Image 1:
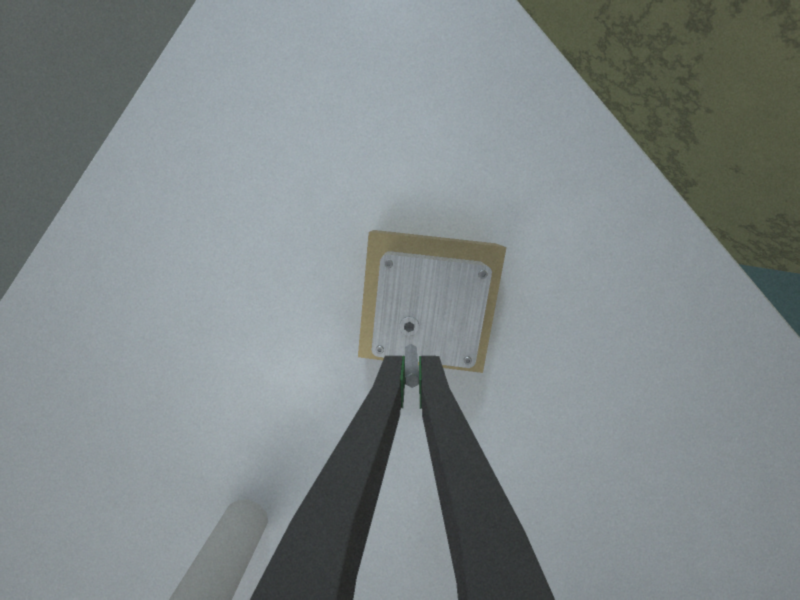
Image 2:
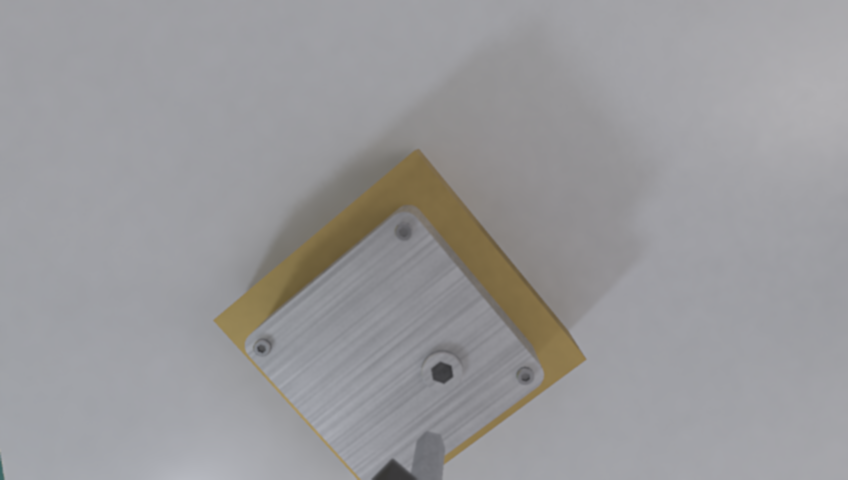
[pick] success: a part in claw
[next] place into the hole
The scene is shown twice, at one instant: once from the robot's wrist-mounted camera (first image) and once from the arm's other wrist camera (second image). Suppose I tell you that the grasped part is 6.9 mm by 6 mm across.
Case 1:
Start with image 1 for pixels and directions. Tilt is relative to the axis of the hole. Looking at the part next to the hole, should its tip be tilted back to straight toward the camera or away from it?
Its tip should be tilted back toward the camera.
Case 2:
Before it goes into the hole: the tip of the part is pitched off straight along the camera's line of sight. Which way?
Away from the lens
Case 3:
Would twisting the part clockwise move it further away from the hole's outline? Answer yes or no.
No
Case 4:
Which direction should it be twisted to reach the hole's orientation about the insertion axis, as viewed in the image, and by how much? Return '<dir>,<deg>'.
clockwise,7.5
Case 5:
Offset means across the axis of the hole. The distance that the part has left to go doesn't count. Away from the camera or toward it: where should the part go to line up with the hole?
Away from it
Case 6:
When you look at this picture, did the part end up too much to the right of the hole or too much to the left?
right
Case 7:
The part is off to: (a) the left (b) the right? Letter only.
b
